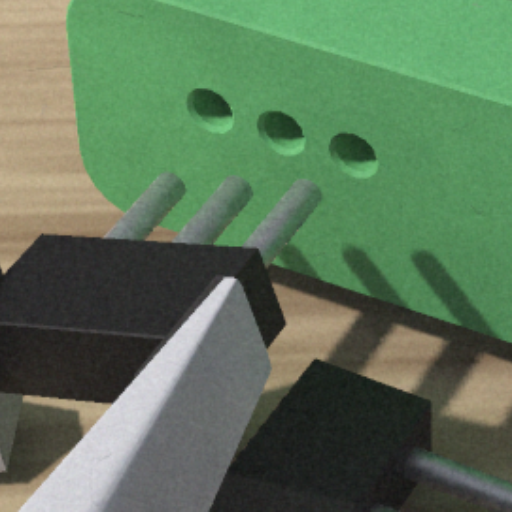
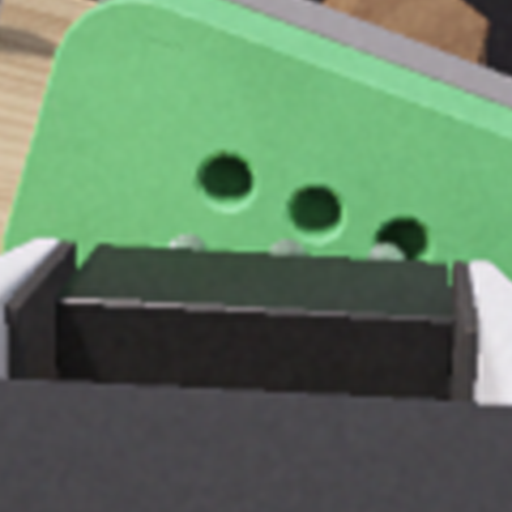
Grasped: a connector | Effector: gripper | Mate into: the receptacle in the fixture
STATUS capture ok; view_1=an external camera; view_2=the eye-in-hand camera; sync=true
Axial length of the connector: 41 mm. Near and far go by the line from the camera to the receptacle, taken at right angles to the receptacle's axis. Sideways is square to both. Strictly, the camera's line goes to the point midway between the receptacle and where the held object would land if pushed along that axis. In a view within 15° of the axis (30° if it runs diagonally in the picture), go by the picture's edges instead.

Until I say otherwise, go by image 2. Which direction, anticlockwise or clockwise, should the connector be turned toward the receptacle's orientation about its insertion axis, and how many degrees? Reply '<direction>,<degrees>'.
clockwise,17
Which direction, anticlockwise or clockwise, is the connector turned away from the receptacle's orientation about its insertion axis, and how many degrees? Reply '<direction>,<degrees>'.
anticlockwise,17
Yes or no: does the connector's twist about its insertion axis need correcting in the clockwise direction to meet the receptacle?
Yes
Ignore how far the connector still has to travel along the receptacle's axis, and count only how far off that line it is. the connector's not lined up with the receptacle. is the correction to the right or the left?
to the right
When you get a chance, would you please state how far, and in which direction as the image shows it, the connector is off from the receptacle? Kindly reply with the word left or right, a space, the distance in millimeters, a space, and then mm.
left 3 mm
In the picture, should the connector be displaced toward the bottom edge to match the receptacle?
No
